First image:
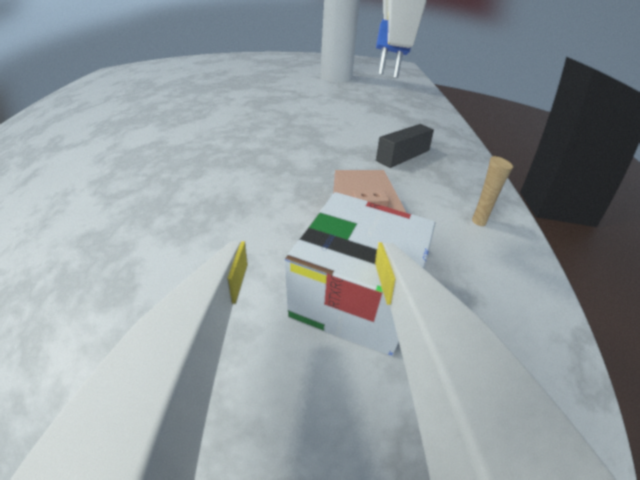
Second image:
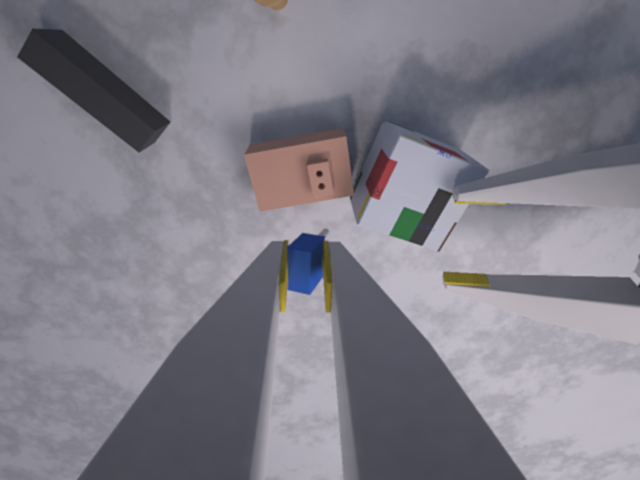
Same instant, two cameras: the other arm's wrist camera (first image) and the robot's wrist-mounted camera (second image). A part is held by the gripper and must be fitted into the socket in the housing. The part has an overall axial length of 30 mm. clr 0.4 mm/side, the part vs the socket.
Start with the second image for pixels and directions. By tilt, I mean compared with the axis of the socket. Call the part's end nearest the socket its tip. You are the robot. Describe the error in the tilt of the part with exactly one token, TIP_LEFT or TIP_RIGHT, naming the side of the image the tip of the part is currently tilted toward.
TIP_RIGHT

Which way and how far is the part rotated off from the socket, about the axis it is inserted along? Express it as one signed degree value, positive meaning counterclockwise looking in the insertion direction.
-11°

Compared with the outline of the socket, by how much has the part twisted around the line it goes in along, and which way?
Clockwise, 11°.

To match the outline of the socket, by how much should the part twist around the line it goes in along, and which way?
Anticlockwise, 11°.

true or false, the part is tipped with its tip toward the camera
false
